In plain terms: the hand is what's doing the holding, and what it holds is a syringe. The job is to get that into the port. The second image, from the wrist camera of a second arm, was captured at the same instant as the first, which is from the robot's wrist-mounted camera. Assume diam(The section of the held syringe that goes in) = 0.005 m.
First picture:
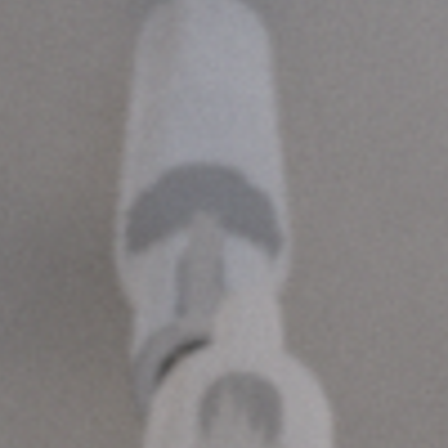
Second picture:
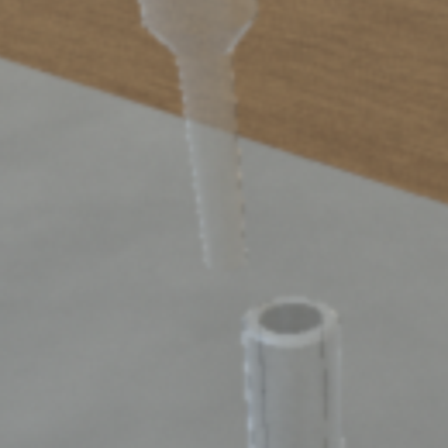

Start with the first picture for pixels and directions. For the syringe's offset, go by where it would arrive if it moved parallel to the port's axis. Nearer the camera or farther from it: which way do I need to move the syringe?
Farther from it.

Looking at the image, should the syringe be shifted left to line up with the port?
Yes

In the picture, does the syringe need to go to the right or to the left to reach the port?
It needs to go to the left.

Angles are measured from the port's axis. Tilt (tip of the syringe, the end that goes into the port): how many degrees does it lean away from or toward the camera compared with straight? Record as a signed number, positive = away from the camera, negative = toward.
2°
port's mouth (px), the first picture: [202, 386]
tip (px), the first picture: [249, 317]
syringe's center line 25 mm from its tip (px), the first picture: [240, 432]
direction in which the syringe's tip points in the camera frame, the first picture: [0.05, -0.14, 0.99]
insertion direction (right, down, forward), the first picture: [0.02, -0.17, 0.99]
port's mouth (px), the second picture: [291, 318]
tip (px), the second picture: [226, 262]
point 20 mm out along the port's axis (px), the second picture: [283, 123]
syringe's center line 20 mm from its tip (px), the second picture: [205, 66]
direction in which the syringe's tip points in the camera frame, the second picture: [0.07, 0.88, 0.46]
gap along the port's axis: 0.5 cm
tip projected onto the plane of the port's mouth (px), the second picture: [229, 305]
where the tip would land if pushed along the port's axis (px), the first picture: [248, 295]

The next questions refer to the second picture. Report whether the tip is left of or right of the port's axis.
left
